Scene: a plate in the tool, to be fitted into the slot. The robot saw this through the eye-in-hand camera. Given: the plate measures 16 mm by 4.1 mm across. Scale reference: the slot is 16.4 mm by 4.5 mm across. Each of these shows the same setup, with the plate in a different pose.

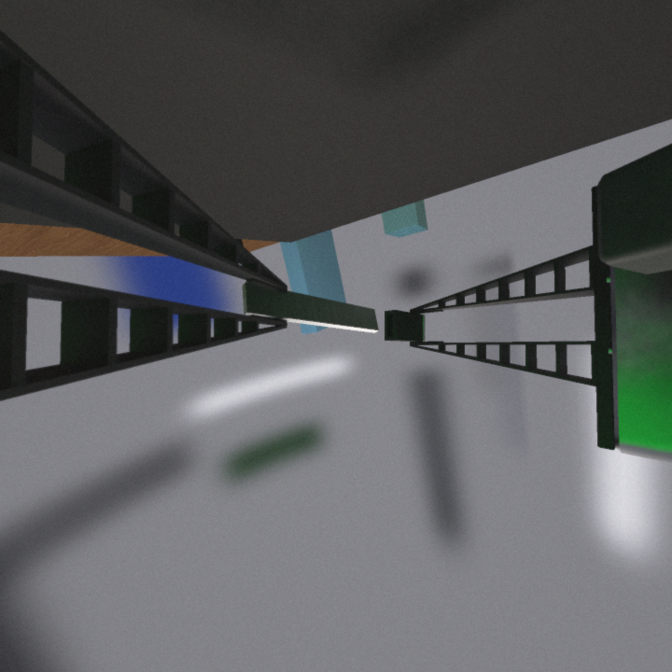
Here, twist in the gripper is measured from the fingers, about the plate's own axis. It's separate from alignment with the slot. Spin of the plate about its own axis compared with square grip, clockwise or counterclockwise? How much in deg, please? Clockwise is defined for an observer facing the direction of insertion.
17° counterclockwise
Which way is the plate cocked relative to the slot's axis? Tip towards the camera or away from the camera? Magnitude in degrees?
2° towards
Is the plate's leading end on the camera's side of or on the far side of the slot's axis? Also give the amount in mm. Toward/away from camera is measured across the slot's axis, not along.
1.7 mm to the camera's side
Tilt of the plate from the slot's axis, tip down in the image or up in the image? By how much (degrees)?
2° down
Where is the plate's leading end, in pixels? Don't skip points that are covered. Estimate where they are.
(374, 320)

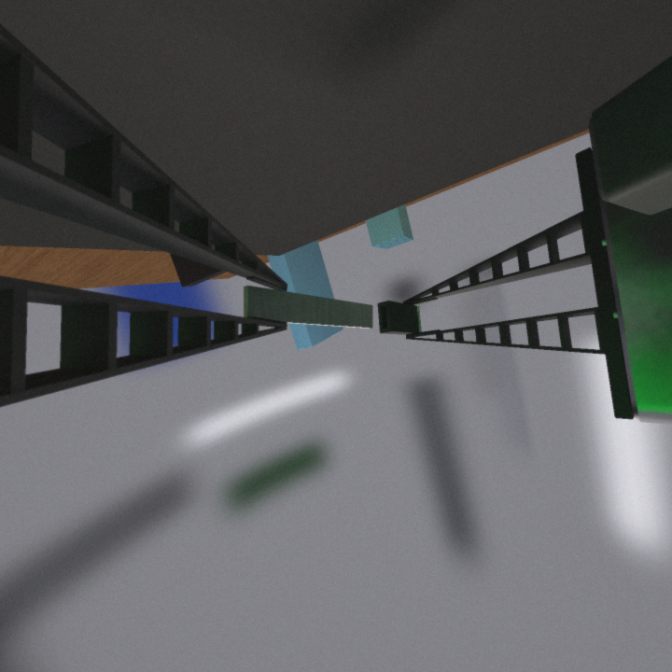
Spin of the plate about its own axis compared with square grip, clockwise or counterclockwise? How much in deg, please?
0°
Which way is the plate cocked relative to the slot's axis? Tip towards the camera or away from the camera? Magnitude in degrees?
0°
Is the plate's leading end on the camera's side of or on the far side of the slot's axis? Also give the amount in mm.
3.0 mm to the far side
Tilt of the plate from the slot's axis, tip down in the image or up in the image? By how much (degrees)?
0°
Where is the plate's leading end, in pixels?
(370, 316)

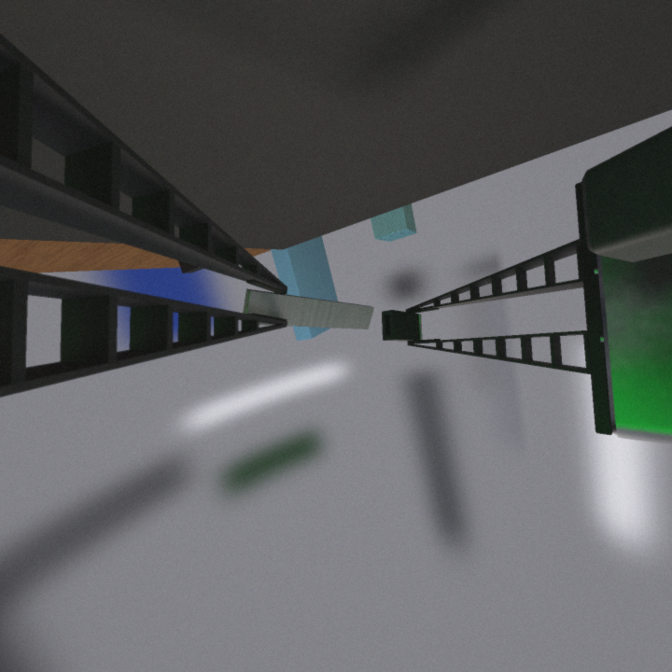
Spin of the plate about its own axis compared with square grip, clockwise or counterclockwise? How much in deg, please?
20° clockwise
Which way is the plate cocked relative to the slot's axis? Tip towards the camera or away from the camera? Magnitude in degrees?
1° away
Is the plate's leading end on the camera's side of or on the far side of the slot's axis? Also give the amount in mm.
0.7 mm to the far side
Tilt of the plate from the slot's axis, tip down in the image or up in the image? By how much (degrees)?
1° up
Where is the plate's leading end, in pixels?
(369, 317)

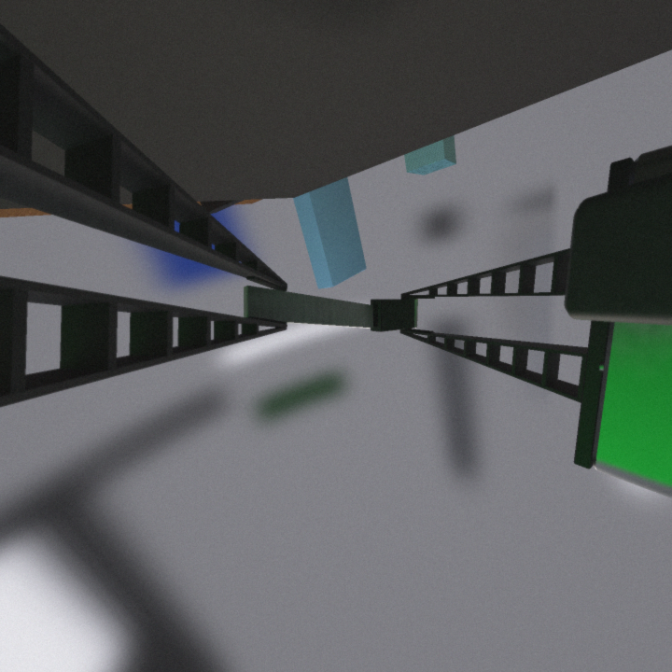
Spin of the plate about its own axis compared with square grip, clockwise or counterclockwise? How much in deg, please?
1° counterclockwise
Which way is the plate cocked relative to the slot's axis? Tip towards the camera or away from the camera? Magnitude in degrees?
5° away
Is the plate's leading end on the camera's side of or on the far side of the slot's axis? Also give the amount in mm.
1.6 mm to the far side
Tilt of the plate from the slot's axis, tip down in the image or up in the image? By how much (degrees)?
7° down
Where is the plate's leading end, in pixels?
(370, 316)

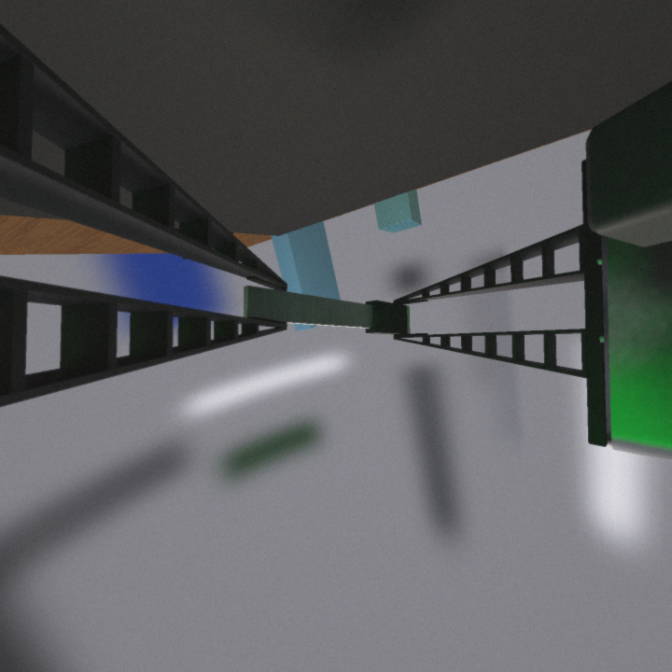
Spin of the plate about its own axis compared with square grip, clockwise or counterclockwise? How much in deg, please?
0°
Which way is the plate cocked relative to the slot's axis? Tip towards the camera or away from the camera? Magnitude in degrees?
0°
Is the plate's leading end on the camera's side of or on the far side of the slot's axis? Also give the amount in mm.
0.0 mm
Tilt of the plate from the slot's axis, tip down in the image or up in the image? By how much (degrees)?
0°
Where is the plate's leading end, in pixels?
(370, 316)

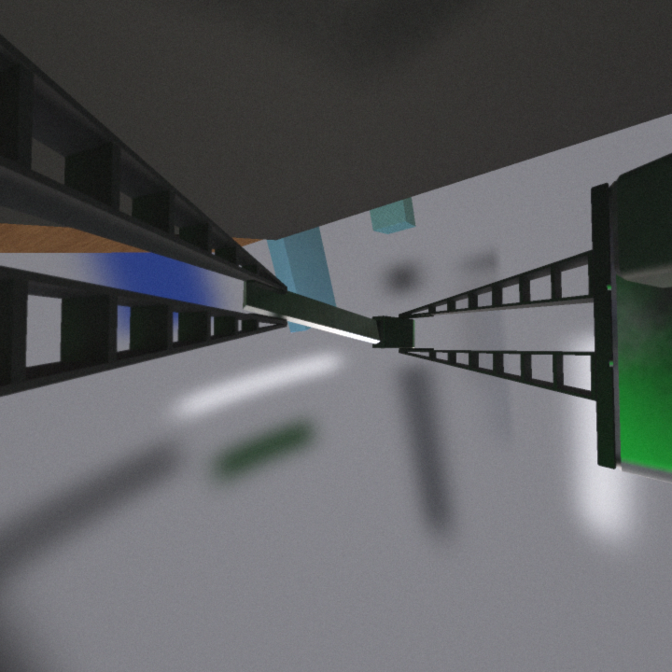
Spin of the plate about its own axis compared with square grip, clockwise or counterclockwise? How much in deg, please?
22° counterclockwise
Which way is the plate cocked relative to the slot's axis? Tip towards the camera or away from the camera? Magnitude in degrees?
7° towards
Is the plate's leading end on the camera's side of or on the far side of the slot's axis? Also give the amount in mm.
2.4 mm to the camera's side
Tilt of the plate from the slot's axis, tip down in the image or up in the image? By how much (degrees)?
9° down
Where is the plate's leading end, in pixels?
(376, 331)

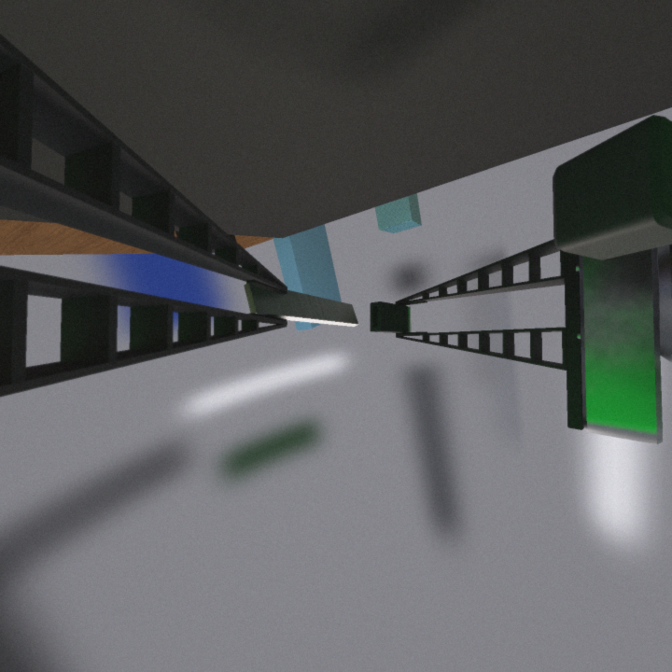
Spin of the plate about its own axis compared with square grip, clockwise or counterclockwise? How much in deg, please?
20° counterclockwise
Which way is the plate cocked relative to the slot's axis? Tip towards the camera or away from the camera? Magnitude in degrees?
12° away
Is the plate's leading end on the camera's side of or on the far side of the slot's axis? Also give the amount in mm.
6.3 mm to the far side
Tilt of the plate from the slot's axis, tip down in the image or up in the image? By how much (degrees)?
2° down
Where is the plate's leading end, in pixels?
(353, 315)

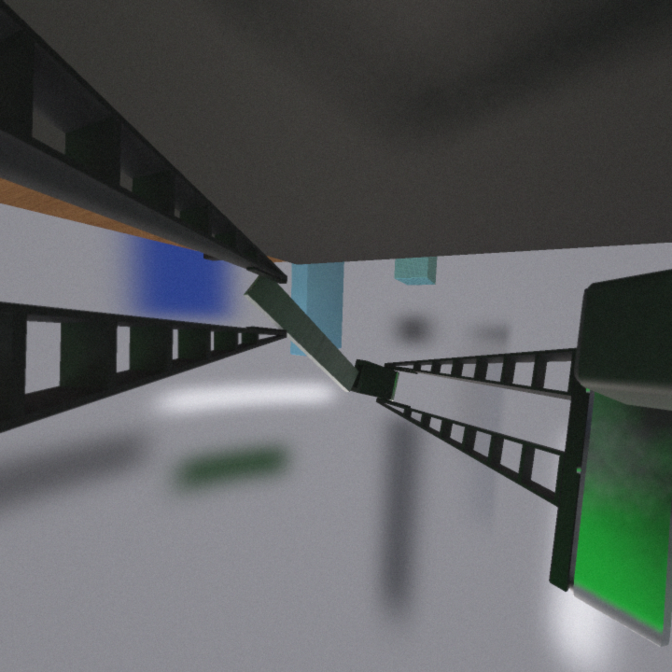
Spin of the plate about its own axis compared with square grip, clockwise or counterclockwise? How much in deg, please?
2° clockwise
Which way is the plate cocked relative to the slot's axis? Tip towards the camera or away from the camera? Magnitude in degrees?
0°
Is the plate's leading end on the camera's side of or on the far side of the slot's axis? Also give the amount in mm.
0.6 mm to the camera's side
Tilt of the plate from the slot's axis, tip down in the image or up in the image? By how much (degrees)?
22° down
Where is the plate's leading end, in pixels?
(352, 381)
